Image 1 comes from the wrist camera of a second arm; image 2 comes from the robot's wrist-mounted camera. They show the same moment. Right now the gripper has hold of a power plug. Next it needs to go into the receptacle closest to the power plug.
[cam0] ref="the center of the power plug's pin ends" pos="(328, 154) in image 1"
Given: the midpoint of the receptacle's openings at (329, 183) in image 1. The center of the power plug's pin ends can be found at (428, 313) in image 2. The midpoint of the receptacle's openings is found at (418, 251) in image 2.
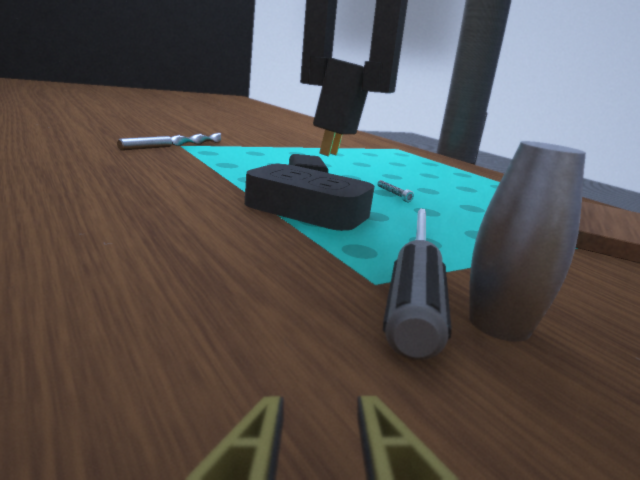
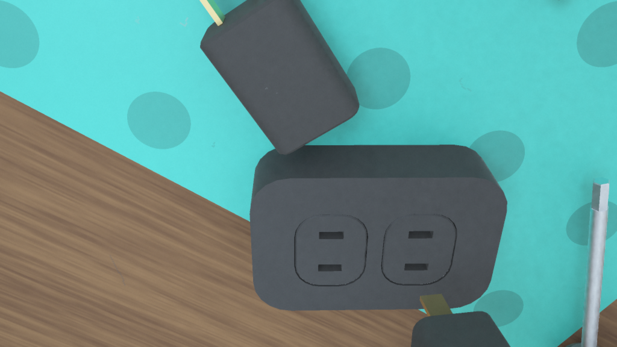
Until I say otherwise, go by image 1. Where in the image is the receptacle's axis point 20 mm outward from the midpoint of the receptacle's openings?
(333, 152)
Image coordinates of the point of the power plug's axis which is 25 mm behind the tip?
(339, 113)
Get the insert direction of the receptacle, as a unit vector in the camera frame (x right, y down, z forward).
[-0.12, 0.93, 0.35]
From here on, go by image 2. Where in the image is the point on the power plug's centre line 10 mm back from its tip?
(440, 337)
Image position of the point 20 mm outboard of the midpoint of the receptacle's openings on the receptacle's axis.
(432, 295)
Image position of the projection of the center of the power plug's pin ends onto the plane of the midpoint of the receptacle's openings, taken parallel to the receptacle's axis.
(415, 270)
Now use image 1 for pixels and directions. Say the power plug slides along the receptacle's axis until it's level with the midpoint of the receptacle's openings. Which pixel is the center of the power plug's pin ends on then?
(324, 185)
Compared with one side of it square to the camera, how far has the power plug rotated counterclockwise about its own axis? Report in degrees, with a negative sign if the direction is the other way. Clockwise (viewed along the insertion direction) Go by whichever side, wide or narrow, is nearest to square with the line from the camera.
-20.6
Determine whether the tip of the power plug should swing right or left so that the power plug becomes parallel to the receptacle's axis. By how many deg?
7.6° right
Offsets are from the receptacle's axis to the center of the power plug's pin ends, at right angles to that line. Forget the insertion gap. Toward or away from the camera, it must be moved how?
Away from the camera
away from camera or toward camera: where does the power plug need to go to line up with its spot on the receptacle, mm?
away from camera, 7.1 mm
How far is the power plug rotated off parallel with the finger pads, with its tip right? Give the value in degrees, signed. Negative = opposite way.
-8.0
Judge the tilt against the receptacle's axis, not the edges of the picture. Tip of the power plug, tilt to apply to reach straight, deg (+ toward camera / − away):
-1.6°
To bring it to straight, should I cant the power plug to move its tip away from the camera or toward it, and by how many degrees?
Tip away from the camera, 1.6°
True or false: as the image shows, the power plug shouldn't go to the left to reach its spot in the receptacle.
True
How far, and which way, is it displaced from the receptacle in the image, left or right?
3.1 mm left
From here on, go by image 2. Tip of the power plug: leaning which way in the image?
Left
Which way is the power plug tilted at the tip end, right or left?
Left
